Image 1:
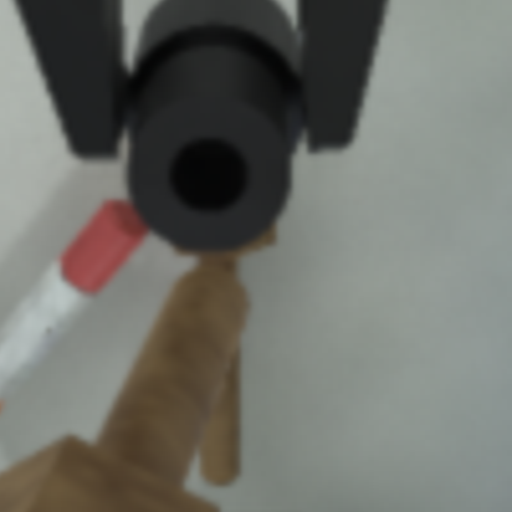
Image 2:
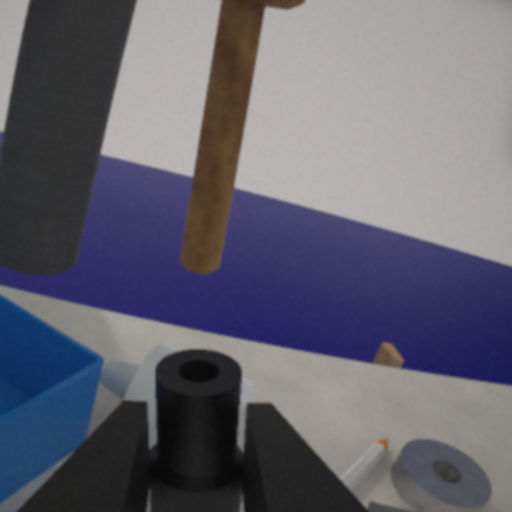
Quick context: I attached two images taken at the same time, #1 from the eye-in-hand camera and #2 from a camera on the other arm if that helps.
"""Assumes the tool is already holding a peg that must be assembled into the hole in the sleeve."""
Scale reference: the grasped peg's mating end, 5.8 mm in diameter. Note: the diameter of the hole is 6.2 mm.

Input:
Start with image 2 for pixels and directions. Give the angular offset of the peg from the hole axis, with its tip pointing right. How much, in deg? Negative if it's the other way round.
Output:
-8
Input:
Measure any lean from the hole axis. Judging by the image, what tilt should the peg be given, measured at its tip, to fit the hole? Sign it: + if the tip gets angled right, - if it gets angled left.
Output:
8°
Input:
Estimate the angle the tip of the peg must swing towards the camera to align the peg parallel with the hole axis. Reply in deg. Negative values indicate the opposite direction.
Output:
0
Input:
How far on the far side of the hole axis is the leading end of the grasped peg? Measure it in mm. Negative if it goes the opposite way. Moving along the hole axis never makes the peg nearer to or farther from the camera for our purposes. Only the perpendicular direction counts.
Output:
4.6
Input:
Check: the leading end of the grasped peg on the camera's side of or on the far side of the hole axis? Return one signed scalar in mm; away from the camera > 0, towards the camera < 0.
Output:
4.6
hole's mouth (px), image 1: [209, 175]
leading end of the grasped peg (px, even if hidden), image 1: [210, 299]
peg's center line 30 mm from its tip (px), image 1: [123, 497]
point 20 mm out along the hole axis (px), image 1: [201, 266]
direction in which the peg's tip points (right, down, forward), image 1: [0.23, -0.23, 0.95]
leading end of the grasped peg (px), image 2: [198, 268]
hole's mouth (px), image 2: [198, 370]
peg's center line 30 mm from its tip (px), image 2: [234, 59]
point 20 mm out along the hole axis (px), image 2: [201, 244]
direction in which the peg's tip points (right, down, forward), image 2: [-0.15, 0.93, 0.33]
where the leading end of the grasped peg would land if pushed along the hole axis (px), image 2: [197, 355]
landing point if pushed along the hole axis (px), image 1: [215, 230]
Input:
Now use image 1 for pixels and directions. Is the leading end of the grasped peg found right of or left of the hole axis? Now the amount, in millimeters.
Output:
right, 0.8 mm
